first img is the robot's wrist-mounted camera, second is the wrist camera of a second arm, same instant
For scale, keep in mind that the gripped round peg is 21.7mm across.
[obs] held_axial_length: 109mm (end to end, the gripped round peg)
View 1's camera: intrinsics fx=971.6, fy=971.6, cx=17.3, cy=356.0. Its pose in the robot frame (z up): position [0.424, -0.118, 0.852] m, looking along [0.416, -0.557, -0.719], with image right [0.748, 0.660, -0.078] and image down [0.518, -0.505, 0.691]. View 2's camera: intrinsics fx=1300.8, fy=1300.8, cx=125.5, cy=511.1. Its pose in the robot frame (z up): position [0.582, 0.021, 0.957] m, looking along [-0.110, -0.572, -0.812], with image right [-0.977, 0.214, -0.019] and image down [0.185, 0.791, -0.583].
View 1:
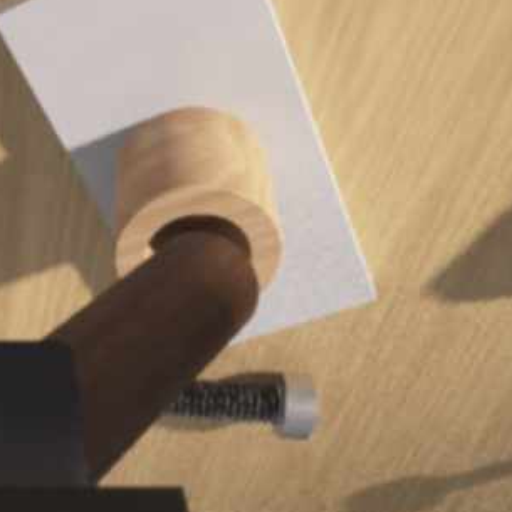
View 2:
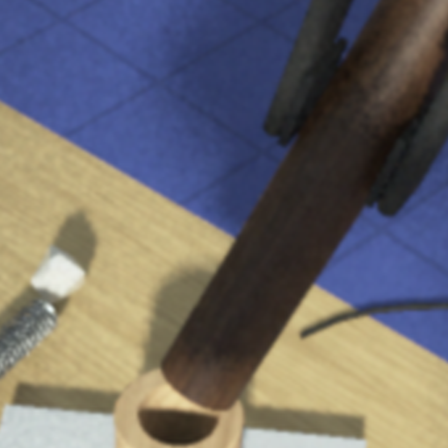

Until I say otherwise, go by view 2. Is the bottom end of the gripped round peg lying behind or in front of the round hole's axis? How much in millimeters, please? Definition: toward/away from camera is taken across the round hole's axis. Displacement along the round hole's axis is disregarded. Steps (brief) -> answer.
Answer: View 2: tip at (198, 382), round hole at (178, 414)
View 1: tip at (204, 286), round hole at (197, 257)
Let g be the gap along the axis, d the offset away from view 2's camera, and s the offset to the right in view 2
s ≈ 4.8 mm
In view 2 it looks 8.1 mm out along the axis: 0.64 g + 0.77 d - 0.01 s = 8.1
In view 1 it looks 0.8 mm across the axis (right is positive): -0.93 d - 0.38 s = 0.8
Solving: g = 16.1 mm, d = -2.8 mm
Answer: 2.8 mm in front
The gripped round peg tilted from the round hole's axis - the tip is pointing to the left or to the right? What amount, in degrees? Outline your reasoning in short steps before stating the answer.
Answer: Tip at (198, 382)
50 mm back along its center line: (299, 221)
If it were straight, that would be at (203, 234)
The difference has a component of 98.1 px to the right
At about 4.4 px/mm, that's 98.1 / 4.4 = 22.3 mm
Its tail end leans asin(22.3 / 50) = 26° that way, so its tip points to the left
Answer: 26° left
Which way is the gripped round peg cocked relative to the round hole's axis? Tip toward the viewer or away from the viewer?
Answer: toward
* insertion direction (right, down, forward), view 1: [0.08, -0.69, 0.72]
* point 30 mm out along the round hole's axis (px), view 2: (180, 336)
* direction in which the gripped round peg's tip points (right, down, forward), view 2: [-0.44, 0.70, 0.57]
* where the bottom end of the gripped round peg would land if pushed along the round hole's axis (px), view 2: (196, 422)
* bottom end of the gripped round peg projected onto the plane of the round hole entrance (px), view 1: (199, 235)
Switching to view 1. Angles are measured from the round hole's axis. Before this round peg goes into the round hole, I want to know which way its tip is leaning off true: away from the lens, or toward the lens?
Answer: Away from the lens
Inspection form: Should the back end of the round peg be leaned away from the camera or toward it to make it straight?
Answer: The back end should be leaned 20° away from the camera.
